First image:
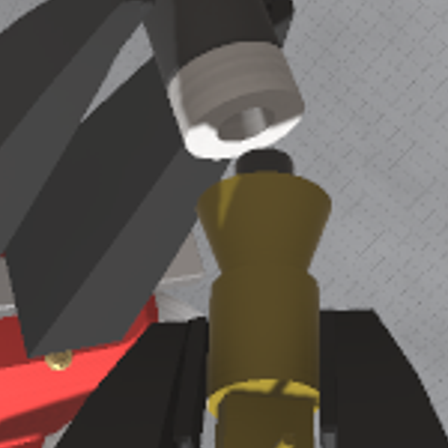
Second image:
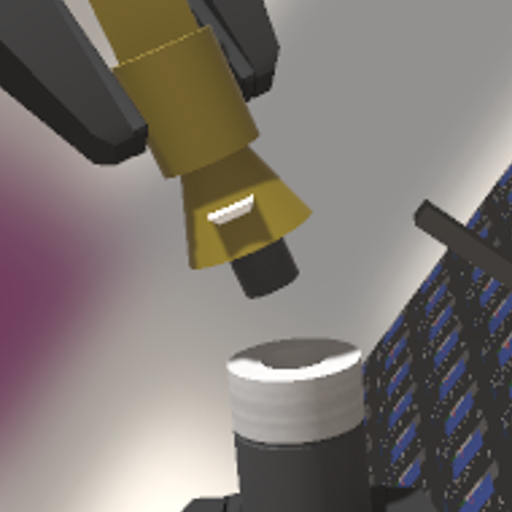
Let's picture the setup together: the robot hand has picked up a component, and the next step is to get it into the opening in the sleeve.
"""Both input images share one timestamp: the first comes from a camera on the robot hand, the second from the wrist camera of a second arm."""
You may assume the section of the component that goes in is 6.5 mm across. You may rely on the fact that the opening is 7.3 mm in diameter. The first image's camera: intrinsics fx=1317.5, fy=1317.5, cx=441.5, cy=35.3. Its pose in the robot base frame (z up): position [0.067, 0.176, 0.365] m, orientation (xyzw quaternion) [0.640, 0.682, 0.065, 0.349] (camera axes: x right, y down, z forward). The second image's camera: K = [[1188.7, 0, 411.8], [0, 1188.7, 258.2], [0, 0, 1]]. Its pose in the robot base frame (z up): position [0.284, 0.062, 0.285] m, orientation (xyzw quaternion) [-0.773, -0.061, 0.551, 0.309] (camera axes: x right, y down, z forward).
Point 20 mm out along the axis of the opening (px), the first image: x=302, y=275
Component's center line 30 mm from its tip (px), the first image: x=265, y=419
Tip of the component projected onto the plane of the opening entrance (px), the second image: x=278, y=349
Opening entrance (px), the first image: x=245, y=125
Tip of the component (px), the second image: x=273, y=285
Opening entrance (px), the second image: x=294, y=358
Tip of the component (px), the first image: x=264, y=163
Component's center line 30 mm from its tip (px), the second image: x=153, y=32
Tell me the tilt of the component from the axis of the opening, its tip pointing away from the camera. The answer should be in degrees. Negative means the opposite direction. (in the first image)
9.6
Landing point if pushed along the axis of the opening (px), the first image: x=243, y=108
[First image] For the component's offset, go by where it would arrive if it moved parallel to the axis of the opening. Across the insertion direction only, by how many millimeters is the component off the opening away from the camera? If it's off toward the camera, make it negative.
-4.2 mm
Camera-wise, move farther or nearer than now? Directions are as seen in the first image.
Farther
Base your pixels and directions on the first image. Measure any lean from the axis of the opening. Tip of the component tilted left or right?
Right
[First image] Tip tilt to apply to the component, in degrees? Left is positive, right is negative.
+17.1°
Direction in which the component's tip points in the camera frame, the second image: [0.38, 0.88, 0.26]
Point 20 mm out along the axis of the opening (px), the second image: x=279, y=178
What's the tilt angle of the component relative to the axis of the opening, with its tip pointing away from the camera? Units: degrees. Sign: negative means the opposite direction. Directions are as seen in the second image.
0.1
